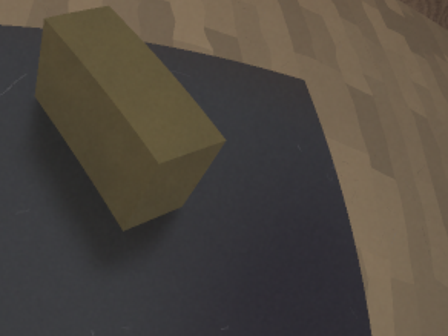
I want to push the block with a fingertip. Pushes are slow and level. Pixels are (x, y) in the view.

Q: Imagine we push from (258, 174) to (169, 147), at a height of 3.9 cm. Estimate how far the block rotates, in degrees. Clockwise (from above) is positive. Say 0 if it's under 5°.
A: 20
